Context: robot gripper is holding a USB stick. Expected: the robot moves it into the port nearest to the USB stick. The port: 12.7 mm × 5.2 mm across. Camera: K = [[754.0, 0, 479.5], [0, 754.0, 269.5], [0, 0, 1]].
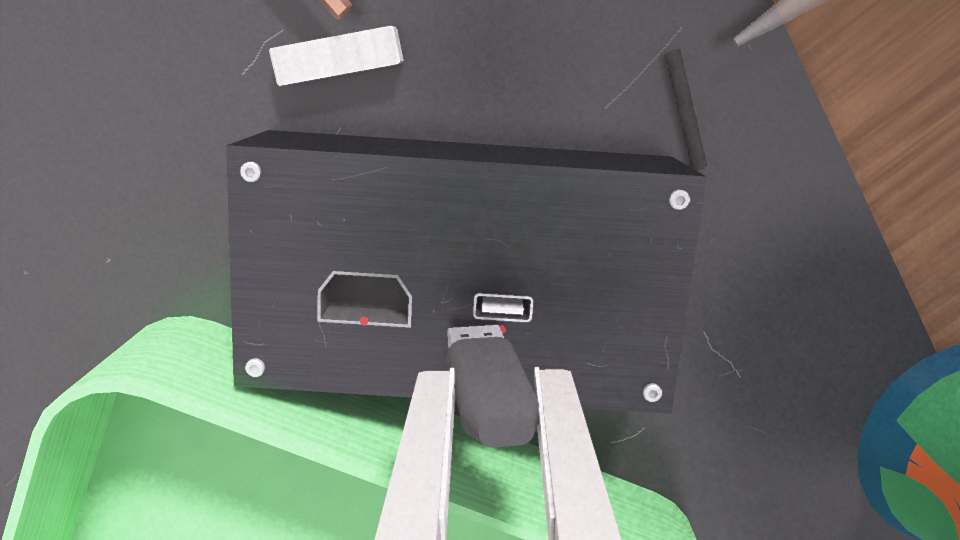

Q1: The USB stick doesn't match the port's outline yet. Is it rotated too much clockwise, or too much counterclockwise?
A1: It's rotated too much counterclockwise.
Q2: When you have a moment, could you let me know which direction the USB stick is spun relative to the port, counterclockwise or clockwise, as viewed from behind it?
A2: Counterclockwise
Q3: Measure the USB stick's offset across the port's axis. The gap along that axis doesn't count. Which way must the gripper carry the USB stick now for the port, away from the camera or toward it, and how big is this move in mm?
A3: Toward the camera, 6 mm.
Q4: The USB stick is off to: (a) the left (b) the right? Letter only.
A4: a
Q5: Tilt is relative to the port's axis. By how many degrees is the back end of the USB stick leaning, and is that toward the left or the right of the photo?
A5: 8°, toward the right.
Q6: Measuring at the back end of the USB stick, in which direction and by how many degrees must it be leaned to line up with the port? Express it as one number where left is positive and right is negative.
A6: +8°
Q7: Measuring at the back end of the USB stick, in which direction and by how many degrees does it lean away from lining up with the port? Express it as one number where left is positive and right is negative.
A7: -8°
